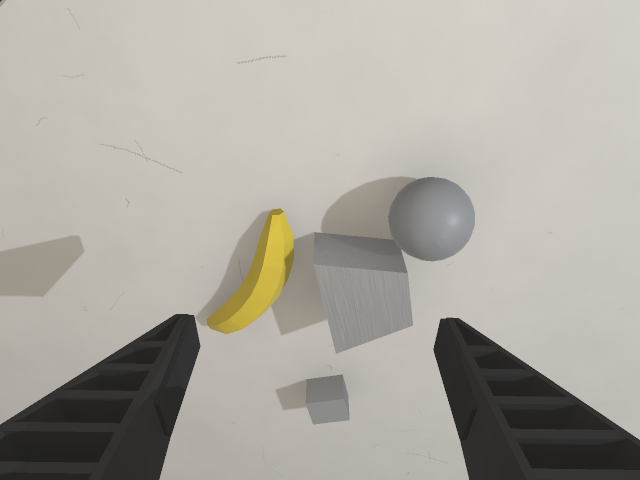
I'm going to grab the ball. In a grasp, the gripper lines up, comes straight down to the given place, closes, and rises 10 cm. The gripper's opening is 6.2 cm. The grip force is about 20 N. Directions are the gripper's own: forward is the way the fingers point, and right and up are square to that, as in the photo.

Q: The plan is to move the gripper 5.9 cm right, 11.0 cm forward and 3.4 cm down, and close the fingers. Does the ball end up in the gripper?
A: No.

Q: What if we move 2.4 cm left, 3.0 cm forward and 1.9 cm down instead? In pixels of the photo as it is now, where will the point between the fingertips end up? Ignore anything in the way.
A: [247, 307]

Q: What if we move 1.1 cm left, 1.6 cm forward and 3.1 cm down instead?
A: [282, 363]

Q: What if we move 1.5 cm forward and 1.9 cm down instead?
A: [317, 341]

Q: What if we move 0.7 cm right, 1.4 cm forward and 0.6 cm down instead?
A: [341, 311]

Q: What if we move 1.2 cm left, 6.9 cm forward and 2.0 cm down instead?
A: [290, 247]

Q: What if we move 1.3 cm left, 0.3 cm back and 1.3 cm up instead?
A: [264, 302]
